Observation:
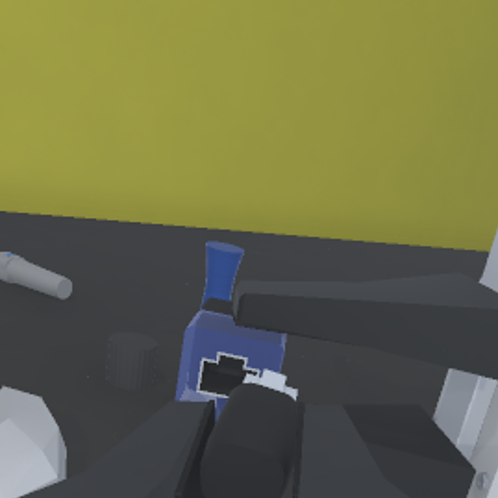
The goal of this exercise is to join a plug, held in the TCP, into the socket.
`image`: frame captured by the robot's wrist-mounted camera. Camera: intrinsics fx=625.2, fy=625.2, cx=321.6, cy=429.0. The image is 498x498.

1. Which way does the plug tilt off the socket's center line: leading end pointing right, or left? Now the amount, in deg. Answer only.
2° right
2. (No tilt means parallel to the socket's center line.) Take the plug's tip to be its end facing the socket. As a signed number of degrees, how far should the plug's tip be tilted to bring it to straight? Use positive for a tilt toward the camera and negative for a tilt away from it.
+2°
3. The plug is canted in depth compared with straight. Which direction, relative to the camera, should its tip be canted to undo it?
Toward the camera
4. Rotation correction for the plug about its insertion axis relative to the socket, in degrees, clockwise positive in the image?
-6
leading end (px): (268, 394)
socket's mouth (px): (228, 381)
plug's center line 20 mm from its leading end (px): (258, 427)
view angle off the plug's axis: 19°
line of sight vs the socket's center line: 20°
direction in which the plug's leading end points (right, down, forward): [0.01, -0.36, 0.93]
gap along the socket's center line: 7 mm
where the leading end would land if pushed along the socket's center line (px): (269, 384)
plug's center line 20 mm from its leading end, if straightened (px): (262, 431)
